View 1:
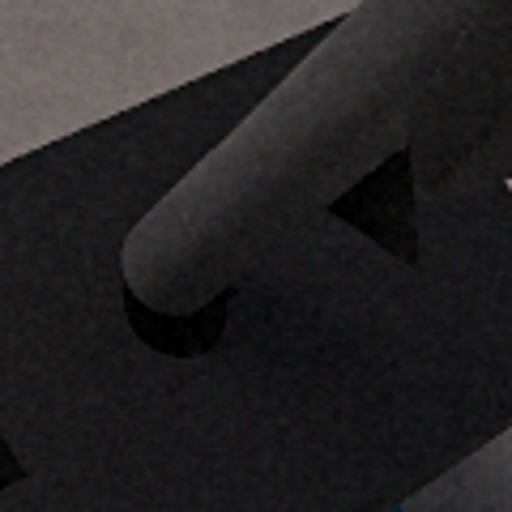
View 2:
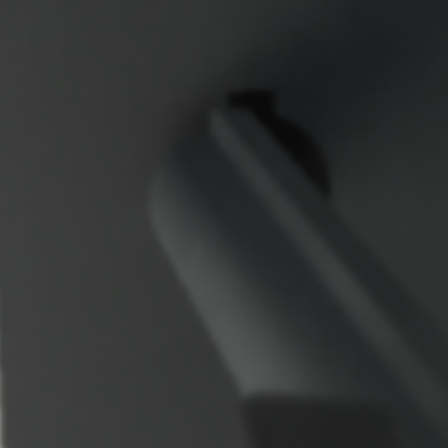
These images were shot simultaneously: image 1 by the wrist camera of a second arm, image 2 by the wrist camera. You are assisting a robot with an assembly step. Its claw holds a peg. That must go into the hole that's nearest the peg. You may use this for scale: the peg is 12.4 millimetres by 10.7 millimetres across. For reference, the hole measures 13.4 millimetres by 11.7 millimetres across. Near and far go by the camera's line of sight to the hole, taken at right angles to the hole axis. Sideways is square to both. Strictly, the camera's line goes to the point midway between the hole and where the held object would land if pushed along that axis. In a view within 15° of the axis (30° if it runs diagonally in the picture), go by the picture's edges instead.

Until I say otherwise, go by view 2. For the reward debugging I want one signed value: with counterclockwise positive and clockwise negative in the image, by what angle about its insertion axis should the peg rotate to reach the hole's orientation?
11.7°
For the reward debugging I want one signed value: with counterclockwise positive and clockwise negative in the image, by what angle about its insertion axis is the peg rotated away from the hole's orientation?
-11.7°
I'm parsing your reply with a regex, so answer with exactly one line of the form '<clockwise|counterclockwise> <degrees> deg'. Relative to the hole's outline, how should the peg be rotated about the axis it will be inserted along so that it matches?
counterclockwise 11.7 deg
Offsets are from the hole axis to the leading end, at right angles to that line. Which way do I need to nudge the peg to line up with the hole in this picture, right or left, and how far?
Right, 3 mm
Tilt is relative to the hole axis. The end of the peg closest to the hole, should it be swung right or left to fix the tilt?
It should be swung right.
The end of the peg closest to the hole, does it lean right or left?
It leans left.
